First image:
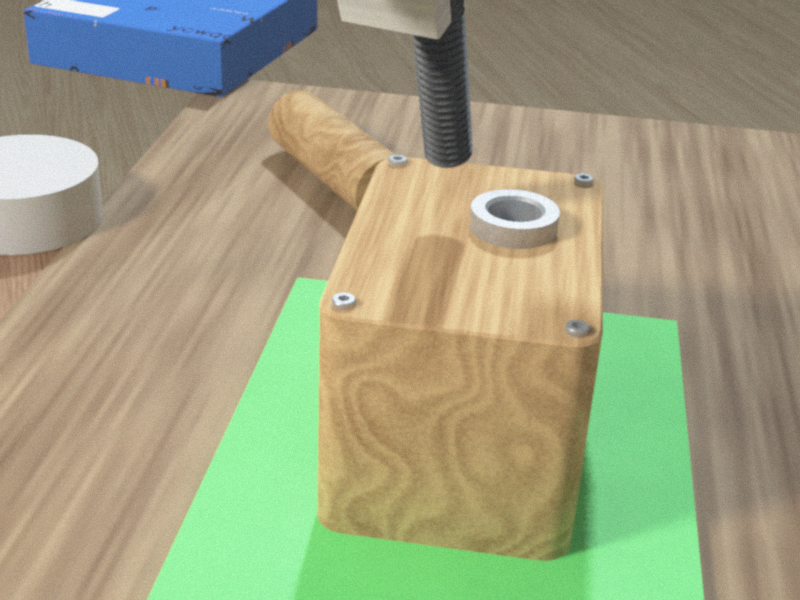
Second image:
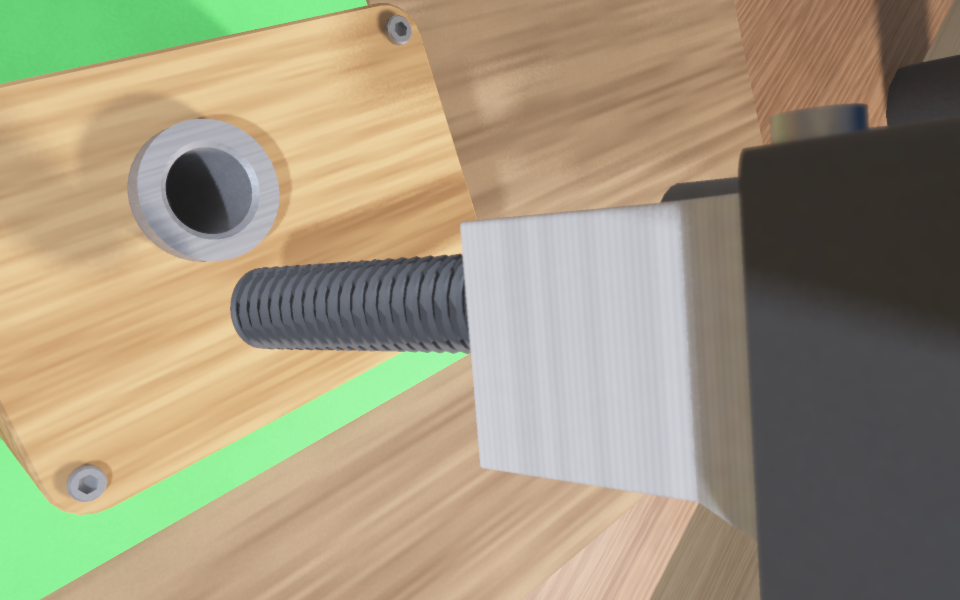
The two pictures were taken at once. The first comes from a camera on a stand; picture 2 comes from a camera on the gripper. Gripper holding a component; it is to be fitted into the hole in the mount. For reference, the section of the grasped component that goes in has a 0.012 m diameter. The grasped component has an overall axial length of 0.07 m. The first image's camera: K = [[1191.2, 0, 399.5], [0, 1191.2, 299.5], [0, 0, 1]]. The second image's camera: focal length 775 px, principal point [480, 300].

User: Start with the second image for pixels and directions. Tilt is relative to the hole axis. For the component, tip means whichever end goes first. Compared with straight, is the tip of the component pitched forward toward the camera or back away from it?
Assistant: The tip is pitched forward toward the camera.
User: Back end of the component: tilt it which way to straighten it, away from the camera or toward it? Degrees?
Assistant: Toward the camera, 19°
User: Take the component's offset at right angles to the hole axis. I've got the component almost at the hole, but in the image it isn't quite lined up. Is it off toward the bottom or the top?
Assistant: bottom
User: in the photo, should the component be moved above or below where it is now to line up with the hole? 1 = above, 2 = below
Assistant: 1
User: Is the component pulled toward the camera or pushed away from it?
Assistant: pushed
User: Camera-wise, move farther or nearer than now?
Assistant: Nearer
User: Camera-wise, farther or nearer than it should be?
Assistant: Farther
